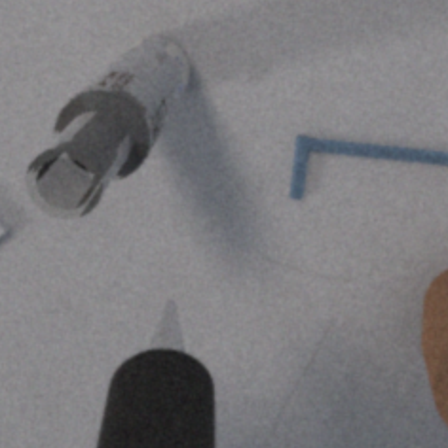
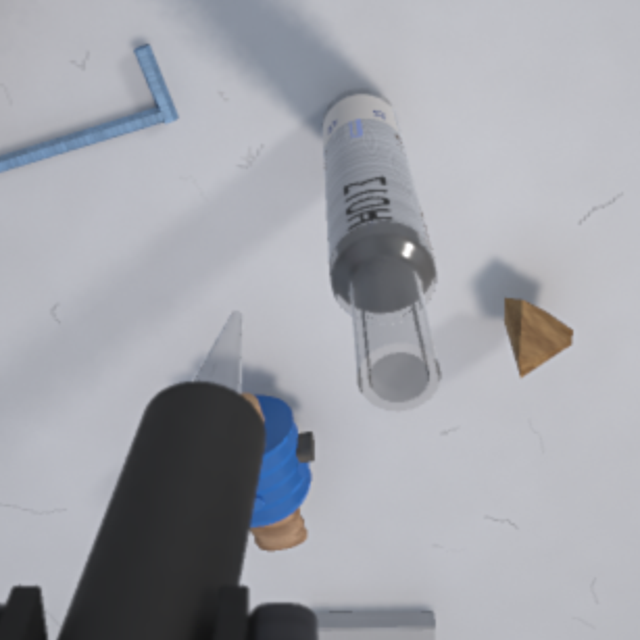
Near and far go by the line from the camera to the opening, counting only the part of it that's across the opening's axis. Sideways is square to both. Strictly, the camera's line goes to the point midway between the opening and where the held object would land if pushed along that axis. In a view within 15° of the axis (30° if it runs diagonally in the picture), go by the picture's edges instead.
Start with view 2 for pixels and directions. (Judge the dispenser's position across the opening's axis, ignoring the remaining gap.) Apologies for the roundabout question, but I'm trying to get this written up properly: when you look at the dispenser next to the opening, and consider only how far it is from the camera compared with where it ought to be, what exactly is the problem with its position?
It's too close to the camera

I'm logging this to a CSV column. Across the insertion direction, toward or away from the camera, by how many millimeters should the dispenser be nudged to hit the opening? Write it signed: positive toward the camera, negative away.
-10.6

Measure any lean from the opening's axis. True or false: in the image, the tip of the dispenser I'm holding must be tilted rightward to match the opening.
False

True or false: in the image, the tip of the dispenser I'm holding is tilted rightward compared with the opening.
True

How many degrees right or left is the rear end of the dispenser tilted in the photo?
4.9° left.

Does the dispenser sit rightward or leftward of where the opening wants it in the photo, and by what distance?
Leftward, 18.9 mm

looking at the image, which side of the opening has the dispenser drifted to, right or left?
left

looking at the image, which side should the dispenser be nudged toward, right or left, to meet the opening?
right
